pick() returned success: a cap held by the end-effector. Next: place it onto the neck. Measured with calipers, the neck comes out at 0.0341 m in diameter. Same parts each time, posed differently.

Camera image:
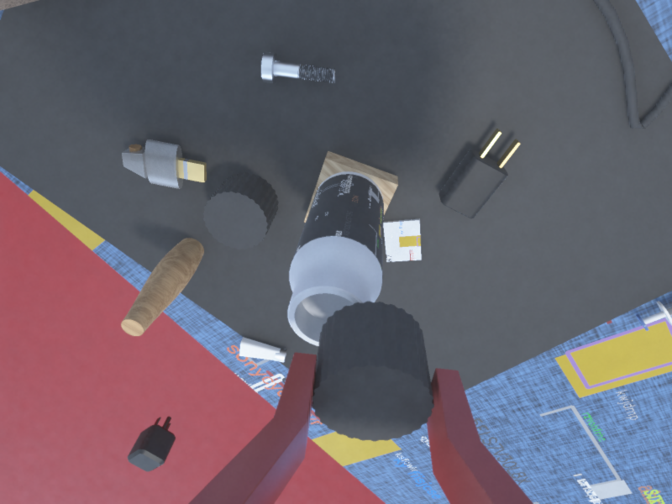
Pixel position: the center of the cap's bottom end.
(371, 340)

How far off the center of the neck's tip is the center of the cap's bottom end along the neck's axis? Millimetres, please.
7 mm

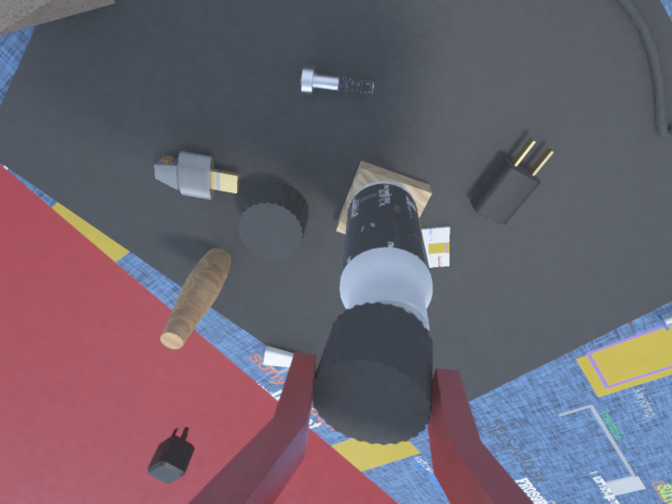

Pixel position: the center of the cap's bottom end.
(380, 343)

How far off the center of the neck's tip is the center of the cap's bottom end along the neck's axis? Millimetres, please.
9 mm

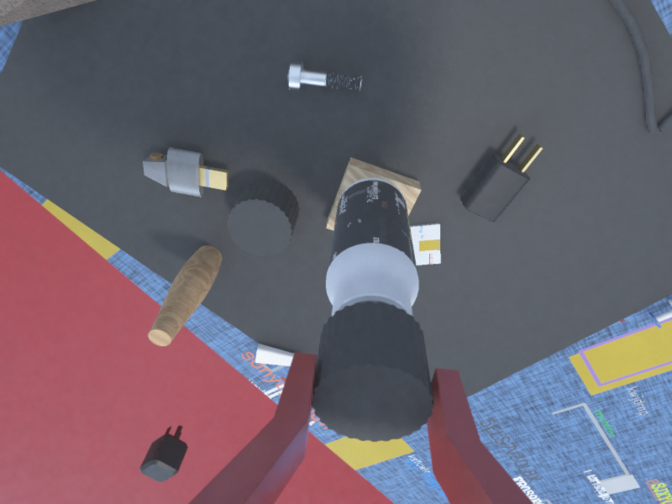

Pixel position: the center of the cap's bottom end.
(371, 341)

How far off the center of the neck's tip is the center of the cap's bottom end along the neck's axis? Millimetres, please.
8 mm

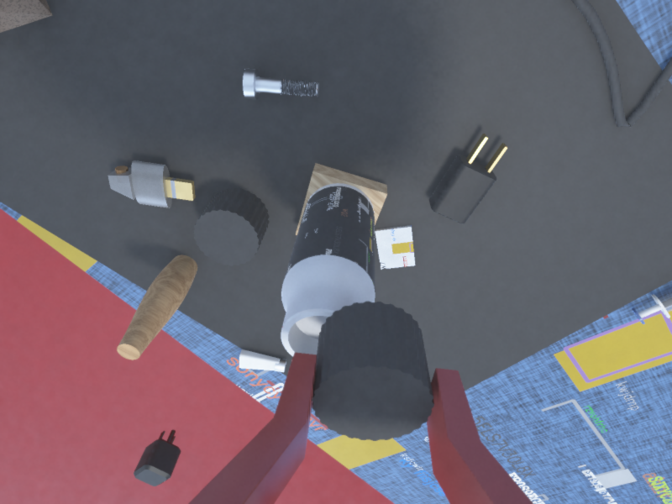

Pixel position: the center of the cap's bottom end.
(370, 340)

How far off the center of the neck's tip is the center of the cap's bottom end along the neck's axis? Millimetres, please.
2 mm

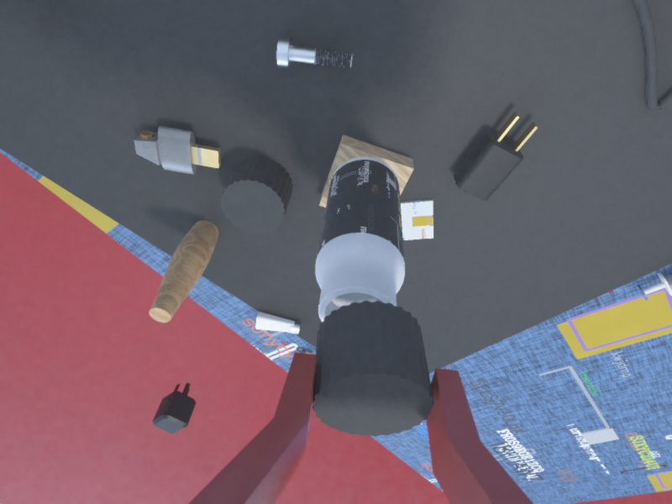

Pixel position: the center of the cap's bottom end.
(368, 336)

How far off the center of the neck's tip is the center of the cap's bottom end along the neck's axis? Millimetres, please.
16 mm

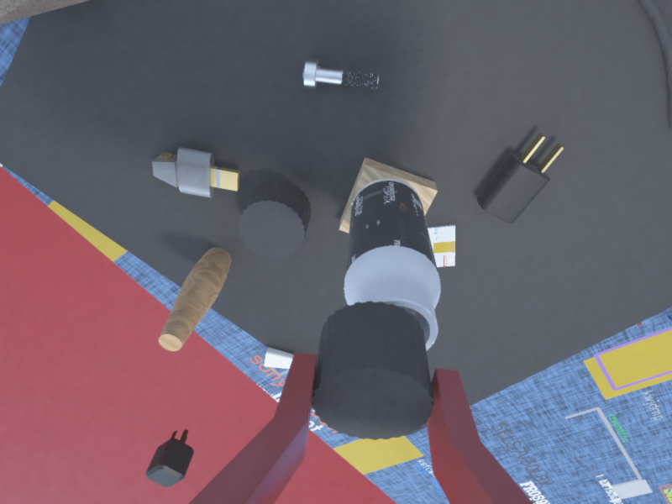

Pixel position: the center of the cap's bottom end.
(371, 339)

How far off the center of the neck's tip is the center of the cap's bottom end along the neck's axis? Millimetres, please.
3 mm
